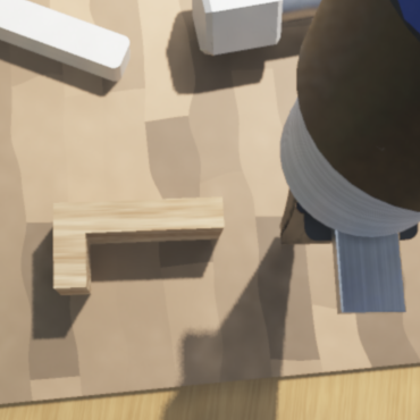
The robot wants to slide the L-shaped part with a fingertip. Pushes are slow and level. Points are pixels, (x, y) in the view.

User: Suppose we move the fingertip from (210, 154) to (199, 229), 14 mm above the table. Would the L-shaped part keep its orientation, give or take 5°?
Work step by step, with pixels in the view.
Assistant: In the view, it goes mostly down.
The center of mass is at (123, 232).
The push's line passes right of the center of mass.
Pushing down, right of the center of mass, turns it clockwise.
Answer: No
